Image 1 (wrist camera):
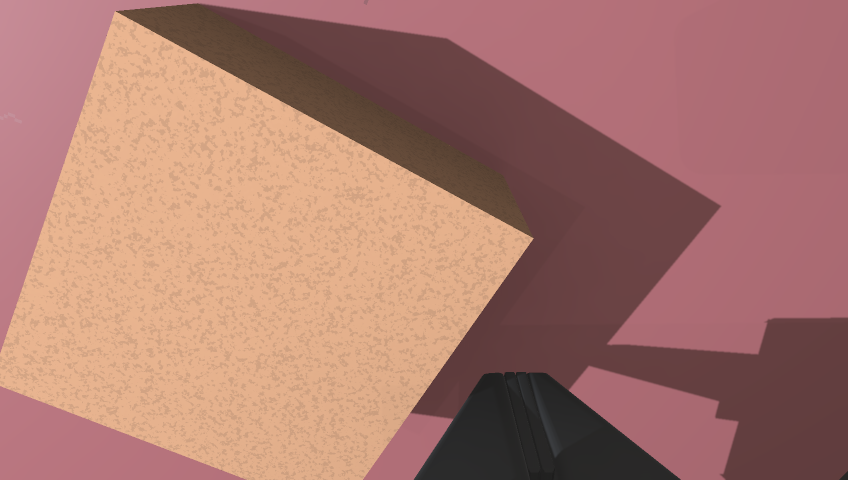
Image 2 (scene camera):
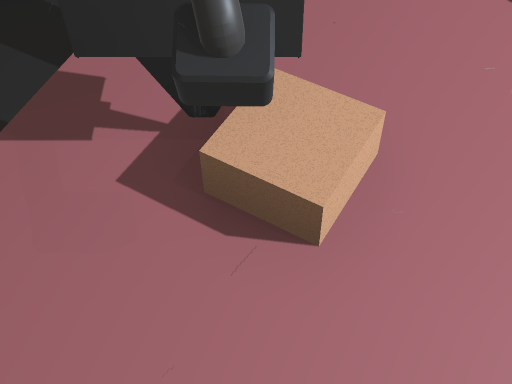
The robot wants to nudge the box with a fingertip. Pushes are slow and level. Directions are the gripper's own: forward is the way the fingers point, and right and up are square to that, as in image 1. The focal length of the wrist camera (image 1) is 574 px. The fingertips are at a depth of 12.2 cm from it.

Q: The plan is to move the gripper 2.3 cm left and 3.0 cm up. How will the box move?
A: It slides, and turns counterclockwise by about 15° (seen from above).
